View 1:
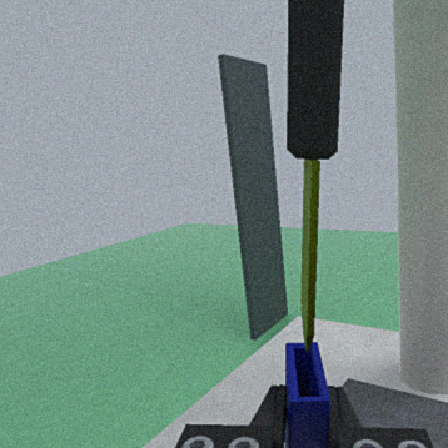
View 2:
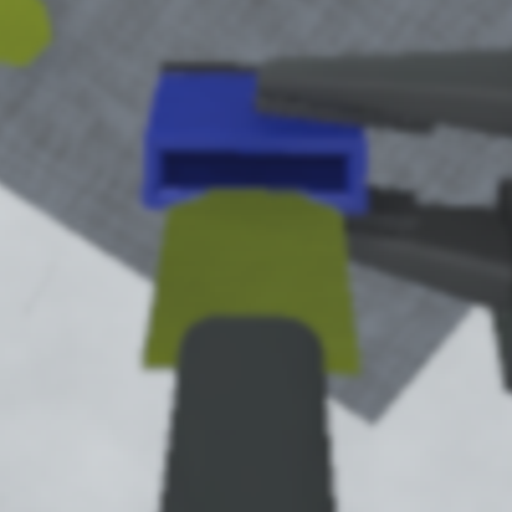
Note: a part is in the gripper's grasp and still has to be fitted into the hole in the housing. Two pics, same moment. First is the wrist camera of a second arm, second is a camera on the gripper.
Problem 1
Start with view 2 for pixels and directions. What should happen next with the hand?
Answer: It's lined up and straight, so slide it straight in.
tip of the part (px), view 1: (306, 343)
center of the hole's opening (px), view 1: (305, 368)
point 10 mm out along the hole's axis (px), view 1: (306, 337)
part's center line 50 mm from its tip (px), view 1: (311, 163)
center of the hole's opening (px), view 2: (254, 174)
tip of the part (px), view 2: (254, 194)
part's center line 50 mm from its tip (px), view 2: (251, 359)
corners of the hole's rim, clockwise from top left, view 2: (160, 152), (349, 156), (348, 195), (160, 192)
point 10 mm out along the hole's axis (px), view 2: (254, 198)
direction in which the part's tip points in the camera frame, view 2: [0.00, -0.21, 0.98]
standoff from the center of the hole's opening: 8 mm
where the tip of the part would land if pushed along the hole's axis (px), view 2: (254, 174)
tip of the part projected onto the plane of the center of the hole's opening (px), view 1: (305, 368)
